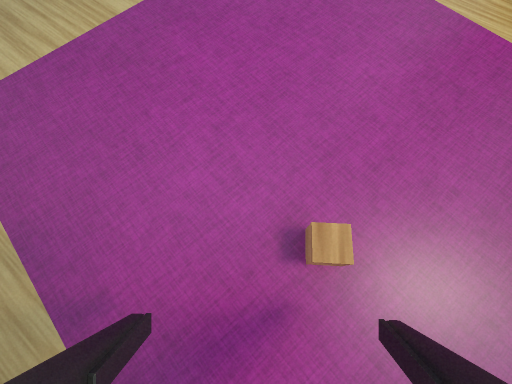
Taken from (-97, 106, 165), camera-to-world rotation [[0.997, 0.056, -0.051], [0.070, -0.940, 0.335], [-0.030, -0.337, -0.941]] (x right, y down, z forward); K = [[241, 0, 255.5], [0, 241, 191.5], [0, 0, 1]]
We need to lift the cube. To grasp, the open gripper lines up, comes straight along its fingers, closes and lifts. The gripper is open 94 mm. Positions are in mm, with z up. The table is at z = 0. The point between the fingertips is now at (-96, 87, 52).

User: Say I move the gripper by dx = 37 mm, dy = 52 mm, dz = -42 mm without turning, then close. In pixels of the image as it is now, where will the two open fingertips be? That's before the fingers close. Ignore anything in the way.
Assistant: (252, 226) and (399, 228)

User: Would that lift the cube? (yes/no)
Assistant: yes
